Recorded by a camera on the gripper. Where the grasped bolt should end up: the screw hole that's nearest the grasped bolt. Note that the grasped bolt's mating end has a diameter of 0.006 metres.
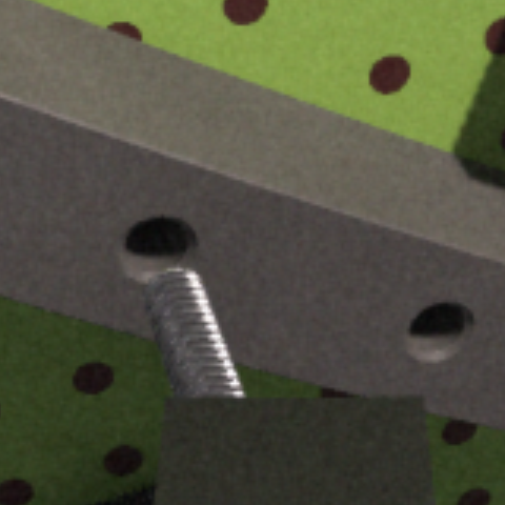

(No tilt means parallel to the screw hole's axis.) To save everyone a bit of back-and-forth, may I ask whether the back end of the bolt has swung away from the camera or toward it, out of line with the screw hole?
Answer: Away

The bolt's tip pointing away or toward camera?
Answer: toward

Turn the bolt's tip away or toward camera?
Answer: away

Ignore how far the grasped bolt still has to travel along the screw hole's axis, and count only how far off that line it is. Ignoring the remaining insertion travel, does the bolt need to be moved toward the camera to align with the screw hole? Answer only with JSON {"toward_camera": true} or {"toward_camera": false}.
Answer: {"toward_camera": true}

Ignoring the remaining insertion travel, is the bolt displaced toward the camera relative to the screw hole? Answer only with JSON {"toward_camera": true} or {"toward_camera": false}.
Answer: {"toward_camera": false}
